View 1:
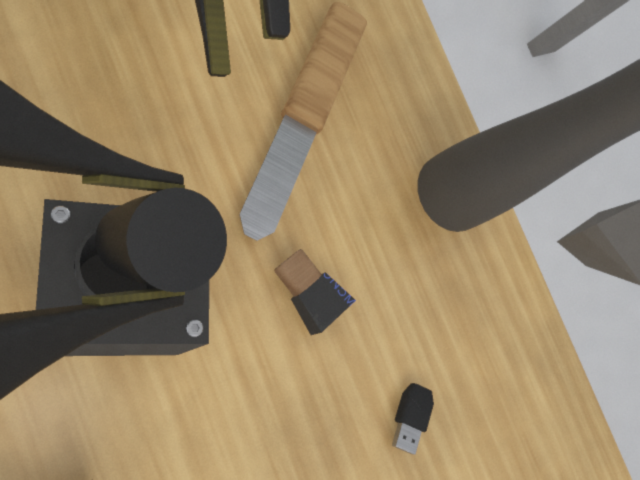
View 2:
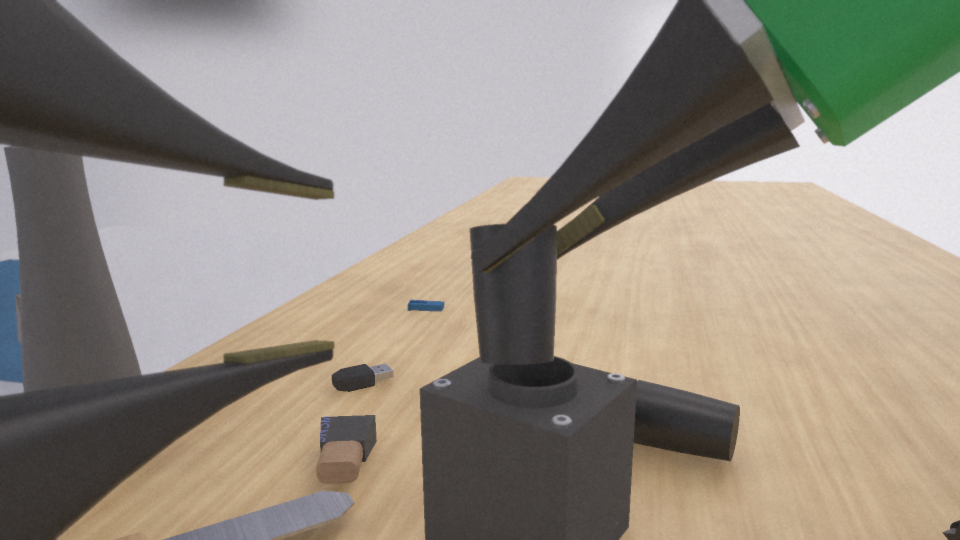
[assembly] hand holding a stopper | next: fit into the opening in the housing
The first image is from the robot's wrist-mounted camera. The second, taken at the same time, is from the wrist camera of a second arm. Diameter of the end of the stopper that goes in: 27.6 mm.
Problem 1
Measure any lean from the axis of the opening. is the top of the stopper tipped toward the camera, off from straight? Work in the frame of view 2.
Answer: no
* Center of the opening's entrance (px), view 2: [532, 369]
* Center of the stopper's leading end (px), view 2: [516, 360]
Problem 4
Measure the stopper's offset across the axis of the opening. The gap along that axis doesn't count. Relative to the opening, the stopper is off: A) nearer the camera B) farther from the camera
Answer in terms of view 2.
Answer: A
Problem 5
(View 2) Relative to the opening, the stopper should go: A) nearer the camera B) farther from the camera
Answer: B
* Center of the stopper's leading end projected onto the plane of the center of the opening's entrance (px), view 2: [516, 375]
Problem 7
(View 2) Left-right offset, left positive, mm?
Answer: 5.5 mm
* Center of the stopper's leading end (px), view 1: [132, 239]
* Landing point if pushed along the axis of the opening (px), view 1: [130, 243]
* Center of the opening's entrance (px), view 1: [123, 263]
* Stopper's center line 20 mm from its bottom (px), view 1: [151, 239]
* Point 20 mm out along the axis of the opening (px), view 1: [130, 250]
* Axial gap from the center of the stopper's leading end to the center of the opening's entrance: 5.2 mm
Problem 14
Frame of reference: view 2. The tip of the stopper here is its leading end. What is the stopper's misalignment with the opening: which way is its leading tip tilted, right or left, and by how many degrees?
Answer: Right, 2.0 degrees
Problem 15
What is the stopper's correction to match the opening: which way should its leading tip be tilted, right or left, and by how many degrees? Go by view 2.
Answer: Left, 2.0 degrees
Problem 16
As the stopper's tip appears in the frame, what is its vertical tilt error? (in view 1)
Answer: Tip tilted up
